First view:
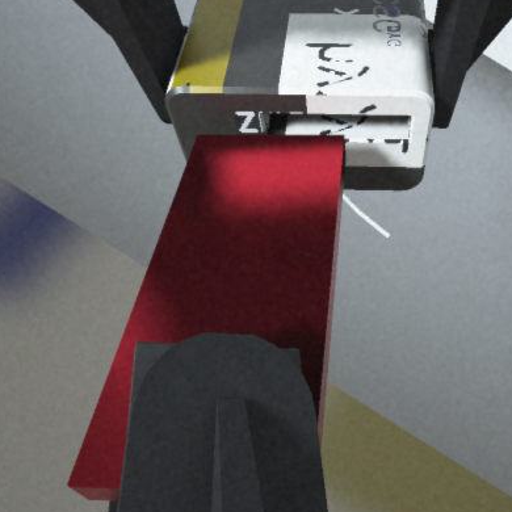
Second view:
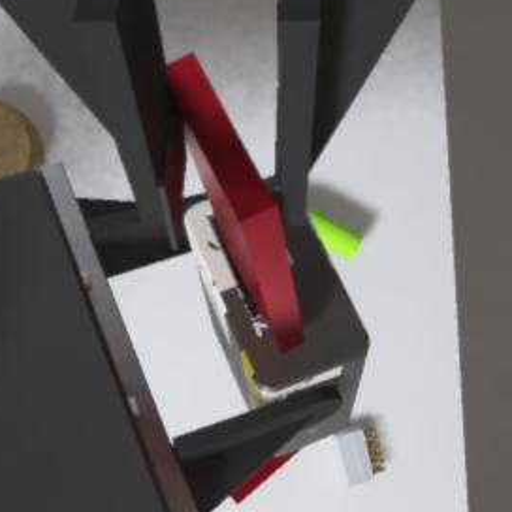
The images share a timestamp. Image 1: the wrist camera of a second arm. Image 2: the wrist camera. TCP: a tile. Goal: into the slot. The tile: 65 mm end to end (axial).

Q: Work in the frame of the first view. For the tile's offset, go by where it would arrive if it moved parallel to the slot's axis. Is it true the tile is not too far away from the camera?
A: No
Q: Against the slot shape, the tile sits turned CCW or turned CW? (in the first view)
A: CCW
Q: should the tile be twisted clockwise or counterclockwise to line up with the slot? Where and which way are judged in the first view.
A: clockwise
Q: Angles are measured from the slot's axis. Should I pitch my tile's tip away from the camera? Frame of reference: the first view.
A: No.
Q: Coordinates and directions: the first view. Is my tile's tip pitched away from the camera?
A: Yes.
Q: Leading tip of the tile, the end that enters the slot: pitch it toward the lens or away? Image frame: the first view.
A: Toward the lens
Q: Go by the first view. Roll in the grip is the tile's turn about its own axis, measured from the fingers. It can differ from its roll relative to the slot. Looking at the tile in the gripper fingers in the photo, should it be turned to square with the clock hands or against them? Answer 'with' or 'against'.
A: with
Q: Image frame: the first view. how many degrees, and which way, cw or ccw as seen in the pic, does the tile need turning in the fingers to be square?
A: 27° cw
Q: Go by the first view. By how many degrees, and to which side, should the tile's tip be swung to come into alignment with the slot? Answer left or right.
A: 2 degrees, left
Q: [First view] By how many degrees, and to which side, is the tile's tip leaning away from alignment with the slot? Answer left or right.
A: 2 degrees, right
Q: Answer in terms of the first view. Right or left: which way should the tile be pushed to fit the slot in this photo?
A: It should be pushed to the right.
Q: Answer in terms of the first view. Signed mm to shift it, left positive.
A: -12 mm
